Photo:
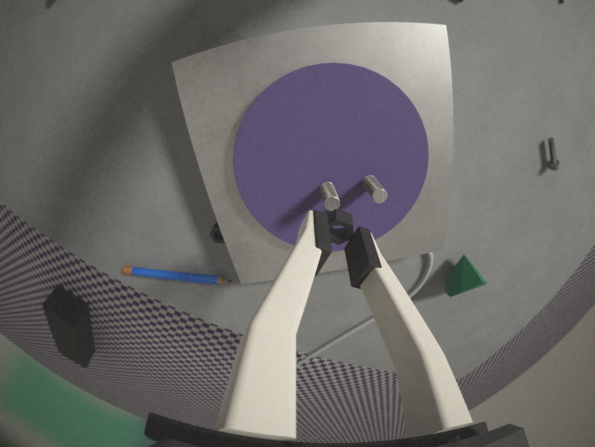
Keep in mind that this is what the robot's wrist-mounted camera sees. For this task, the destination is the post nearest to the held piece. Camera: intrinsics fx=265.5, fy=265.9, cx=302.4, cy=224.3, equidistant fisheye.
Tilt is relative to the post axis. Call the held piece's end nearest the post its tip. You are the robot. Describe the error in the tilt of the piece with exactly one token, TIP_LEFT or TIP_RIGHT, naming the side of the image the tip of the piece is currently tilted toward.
TIP_RIGHT
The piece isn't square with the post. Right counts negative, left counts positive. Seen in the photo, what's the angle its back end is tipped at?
11°
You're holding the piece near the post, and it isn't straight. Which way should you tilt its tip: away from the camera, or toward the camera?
away
